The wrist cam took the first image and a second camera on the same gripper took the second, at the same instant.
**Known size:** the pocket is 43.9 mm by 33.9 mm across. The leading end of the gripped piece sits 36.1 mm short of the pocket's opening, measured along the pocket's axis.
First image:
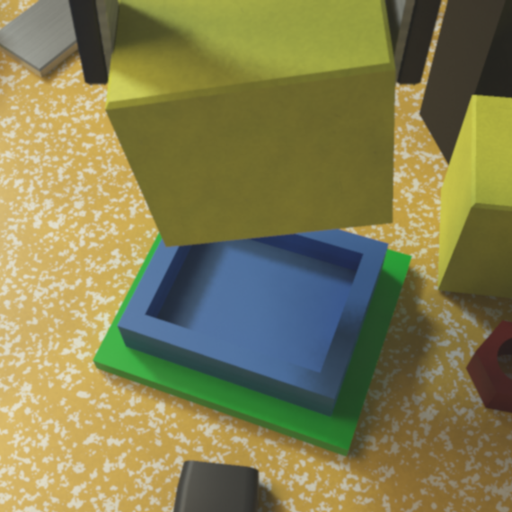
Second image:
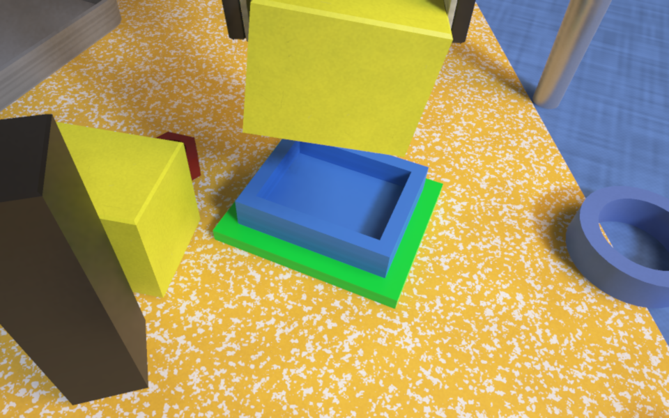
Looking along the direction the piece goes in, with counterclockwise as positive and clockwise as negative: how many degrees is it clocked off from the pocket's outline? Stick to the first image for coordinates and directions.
22°

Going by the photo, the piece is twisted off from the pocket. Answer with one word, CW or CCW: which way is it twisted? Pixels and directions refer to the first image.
CCW

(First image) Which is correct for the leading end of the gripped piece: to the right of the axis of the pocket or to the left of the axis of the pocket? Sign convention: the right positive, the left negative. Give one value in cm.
0.45

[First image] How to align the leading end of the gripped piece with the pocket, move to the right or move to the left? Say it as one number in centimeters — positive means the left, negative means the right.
0.45

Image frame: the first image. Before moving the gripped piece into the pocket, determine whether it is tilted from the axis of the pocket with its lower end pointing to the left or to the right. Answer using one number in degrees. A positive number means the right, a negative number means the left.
8

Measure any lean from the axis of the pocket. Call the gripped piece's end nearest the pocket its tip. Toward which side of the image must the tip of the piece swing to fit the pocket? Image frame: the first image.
Left

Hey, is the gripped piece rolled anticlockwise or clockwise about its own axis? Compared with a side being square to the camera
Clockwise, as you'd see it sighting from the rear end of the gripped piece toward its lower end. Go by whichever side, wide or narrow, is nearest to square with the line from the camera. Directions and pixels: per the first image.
Clockwise

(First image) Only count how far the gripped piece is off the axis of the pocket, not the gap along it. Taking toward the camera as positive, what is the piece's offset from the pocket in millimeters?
-4.9 mm

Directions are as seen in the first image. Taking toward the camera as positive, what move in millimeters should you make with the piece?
4.9 mm

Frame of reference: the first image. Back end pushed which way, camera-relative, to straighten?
Toward the camera.

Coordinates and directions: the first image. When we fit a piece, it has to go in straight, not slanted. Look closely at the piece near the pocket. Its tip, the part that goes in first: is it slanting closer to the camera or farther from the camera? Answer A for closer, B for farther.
A
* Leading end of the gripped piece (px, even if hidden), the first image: [274, 171]
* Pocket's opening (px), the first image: [255, 283]
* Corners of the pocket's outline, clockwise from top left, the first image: [199, 205], [363, 253], [320, 372], [144, 314]
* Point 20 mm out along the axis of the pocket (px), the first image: [253, 236]
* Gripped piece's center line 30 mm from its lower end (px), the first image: [251, 50]
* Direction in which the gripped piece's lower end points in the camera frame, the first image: [0.18, 0.48, 0.86]
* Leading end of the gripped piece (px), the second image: [326, 106]
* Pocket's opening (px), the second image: [336, 183]
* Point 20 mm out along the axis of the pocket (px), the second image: [339, 139]
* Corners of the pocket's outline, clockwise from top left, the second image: [299, 135], [411, 171], [379, 240], [255, 196]
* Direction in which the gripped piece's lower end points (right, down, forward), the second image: [-0.18, 0.62, 0.77]
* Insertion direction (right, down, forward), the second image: [-0.05, 0.66, 0.75]
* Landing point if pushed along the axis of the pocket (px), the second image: [322, 193]
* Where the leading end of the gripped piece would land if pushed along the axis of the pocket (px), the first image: [274, 266]
